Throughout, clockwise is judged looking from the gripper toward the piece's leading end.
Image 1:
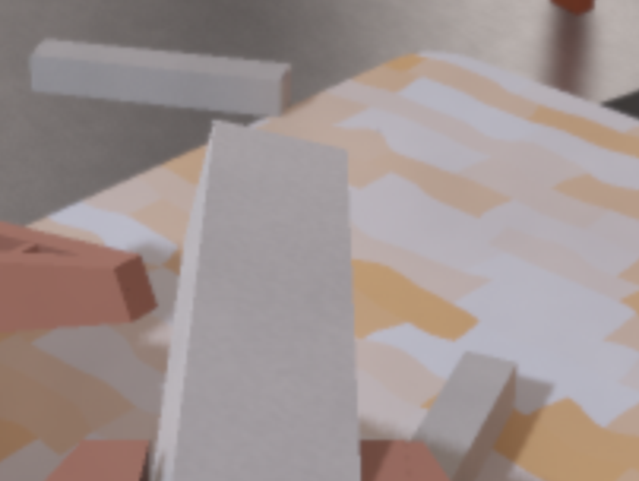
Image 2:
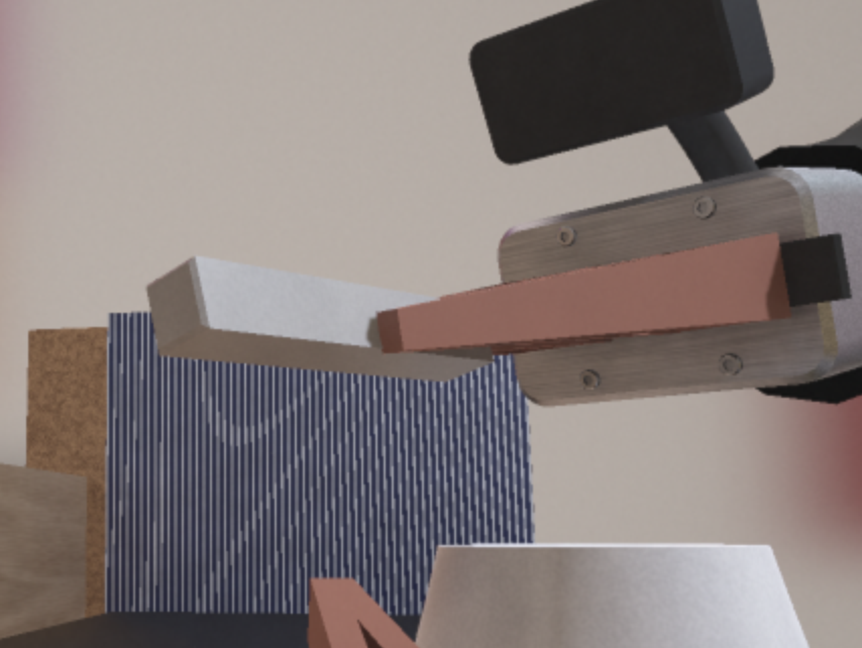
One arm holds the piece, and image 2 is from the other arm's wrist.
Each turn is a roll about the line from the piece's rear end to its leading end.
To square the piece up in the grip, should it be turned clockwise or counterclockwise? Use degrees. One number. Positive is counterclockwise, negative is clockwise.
+14
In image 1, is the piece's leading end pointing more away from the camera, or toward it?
away
